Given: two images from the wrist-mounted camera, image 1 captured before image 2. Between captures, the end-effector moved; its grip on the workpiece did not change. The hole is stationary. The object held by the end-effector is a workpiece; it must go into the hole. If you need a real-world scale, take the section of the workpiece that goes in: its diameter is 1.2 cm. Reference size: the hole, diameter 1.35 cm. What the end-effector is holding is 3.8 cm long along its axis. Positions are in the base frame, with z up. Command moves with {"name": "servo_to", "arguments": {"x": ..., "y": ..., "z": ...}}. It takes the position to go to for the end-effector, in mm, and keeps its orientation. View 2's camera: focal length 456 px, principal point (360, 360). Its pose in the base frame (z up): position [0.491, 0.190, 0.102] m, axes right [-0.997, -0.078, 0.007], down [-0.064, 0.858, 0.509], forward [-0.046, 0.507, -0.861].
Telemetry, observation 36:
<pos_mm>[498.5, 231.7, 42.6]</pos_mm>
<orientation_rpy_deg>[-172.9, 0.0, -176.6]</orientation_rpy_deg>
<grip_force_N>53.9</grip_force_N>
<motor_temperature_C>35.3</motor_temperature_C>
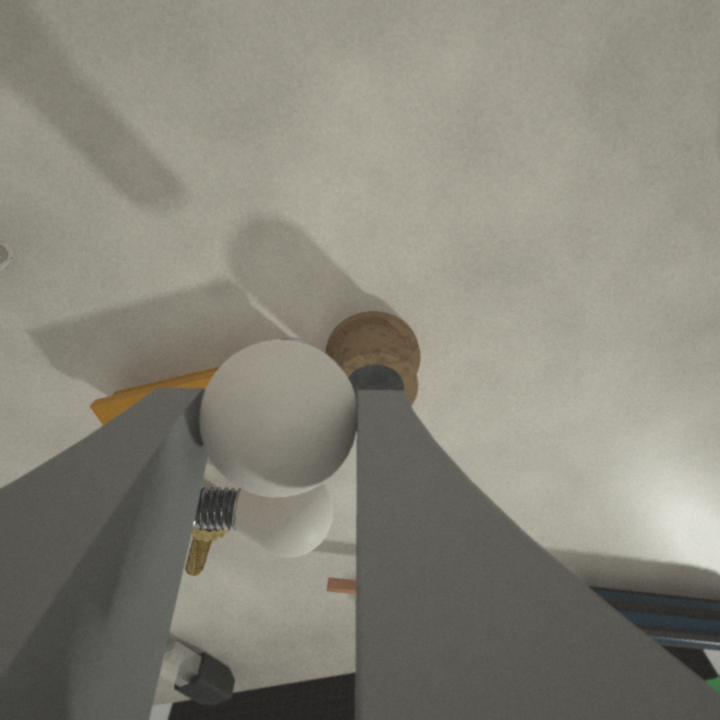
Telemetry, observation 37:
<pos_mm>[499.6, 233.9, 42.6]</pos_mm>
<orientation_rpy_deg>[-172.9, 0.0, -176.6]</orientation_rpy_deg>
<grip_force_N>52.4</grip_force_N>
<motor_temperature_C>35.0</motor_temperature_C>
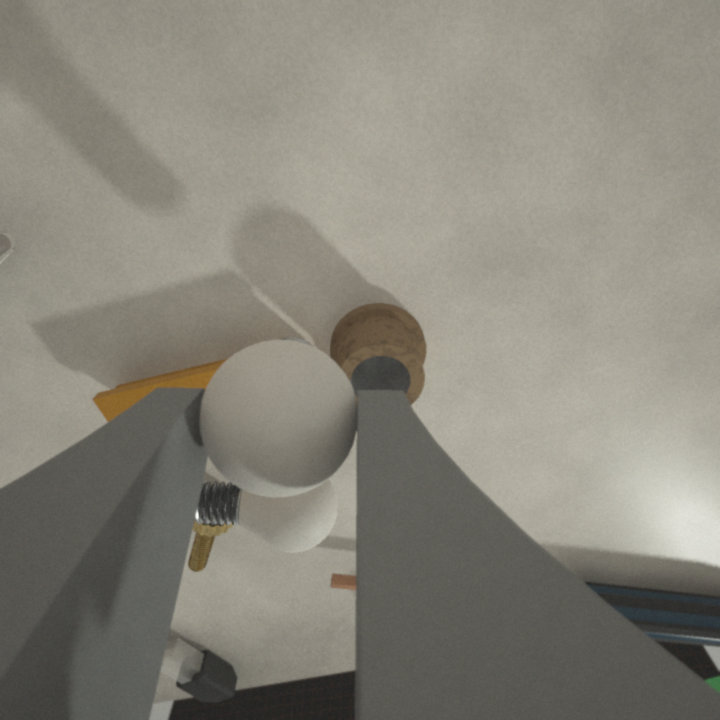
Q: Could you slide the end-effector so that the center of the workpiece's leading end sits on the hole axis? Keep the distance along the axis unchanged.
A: {"name": "servo_to", "arguments": {"x": 480.3, "y": 239.3, "z": 42.6}}
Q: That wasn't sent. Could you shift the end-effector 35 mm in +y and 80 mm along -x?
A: {"name": "servo_to", "arguments": {"x": 419.6, "y": 268.9, "z": 42.6}}
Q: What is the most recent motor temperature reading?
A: 35.0 C
